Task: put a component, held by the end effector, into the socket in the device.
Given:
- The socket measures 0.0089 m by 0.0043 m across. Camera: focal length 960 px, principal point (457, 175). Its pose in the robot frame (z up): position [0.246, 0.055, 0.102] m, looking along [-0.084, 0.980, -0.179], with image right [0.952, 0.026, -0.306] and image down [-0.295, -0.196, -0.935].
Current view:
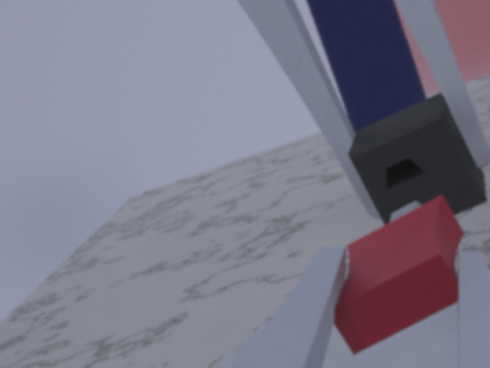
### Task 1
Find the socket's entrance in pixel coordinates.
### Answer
(401, 171)

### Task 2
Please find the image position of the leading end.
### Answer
(408, 215)

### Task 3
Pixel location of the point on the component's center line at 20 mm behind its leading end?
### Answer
(403, 255)

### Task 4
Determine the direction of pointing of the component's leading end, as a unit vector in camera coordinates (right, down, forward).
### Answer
[0.00, -0.28, 0.96]

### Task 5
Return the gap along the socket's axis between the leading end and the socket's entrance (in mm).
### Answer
27.8

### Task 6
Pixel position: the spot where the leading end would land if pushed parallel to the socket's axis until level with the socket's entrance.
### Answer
(415, 172)

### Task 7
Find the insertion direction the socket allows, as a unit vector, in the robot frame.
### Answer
[0.00, 1.00, 0.09]

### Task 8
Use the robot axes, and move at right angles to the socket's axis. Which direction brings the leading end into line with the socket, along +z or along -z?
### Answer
+z

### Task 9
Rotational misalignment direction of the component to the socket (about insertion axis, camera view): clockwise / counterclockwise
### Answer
counterclockwise

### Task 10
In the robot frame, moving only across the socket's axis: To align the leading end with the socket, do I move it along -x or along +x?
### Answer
-x
